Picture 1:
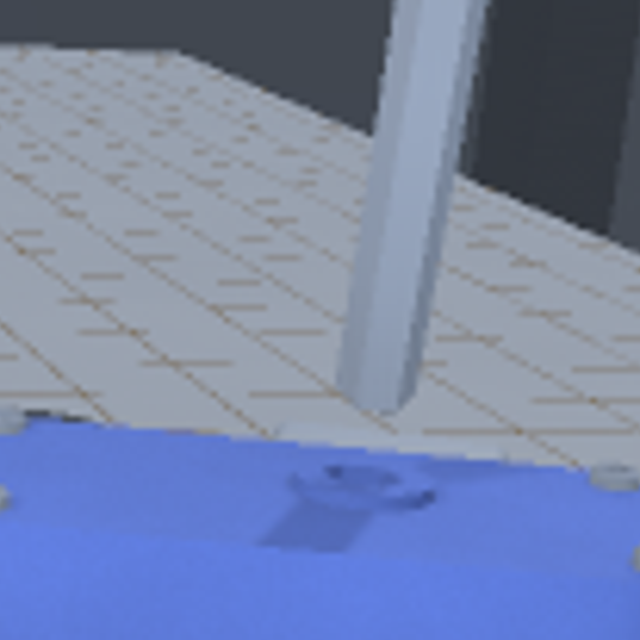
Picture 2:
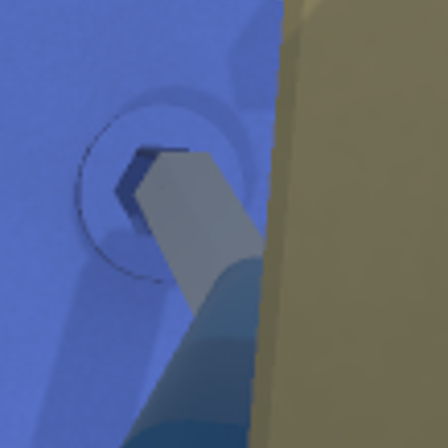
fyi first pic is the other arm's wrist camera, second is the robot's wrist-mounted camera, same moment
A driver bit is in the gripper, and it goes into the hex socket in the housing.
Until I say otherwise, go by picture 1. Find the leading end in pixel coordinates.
[374, 393]
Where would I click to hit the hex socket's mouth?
[363, 475]
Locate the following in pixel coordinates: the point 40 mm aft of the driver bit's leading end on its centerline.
[433, 44]
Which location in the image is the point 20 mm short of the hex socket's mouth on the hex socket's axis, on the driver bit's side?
[386, 287]
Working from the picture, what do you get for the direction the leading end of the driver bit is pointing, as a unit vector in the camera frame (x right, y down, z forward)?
[-0.05, 0.77, 0.64]
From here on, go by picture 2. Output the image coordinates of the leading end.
[180, 192]
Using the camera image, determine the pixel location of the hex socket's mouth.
[162, 191]
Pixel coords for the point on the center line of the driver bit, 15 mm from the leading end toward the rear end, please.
[212, 249]
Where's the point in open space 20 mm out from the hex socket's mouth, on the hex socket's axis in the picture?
[205, 171]
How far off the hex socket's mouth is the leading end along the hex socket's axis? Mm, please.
9.0 mm
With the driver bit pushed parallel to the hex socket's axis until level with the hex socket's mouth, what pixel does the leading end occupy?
[162, 200]
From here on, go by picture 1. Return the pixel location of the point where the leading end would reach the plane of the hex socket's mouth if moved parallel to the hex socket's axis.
[363, 477]
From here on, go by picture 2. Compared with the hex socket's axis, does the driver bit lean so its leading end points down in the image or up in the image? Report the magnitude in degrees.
up, 21°
